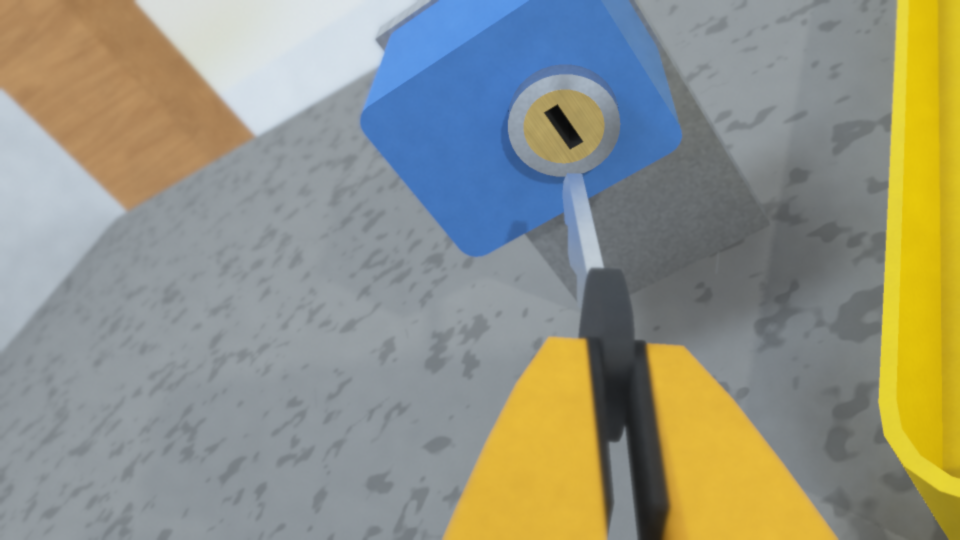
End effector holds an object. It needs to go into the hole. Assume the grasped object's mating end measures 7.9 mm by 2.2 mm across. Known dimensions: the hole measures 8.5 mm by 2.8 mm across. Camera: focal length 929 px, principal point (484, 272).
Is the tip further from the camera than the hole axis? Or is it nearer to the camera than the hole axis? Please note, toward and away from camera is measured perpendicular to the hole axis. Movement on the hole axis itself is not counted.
further
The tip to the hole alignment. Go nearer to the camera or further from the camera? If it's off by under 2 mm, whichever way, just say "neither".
neither
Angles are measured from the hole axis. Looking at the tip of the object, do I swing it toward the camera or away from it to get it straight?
Toward
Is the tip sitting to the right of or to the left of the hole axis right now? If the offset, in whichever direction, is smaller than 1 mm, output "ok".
ok
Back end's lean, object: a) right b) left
a
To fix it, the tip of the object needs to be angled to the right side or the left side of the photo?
It needs to be angled to the right side.
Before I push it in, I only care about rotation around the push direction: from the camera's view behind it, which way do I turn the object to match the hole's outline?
Counterclockwise
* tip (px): (570, 188)
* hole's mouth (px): (563, 127)
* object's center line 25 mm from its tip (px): (587, 273)
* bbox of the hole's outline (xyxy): [543, 103, 583, 149]
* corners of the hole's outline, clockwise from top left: (543, 112), (557, 103), (583, 141), (569, 149)
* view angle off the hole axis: 25.6 degrees
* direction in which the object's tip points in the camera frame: [-0.01, -0.53, 0.85]
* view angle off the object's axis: 27.5 degrees
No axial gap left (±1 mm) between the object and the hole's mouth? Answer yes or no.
no
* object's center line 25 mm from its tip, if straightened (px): (575, 280)
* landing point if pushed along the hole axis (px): (566, 132)
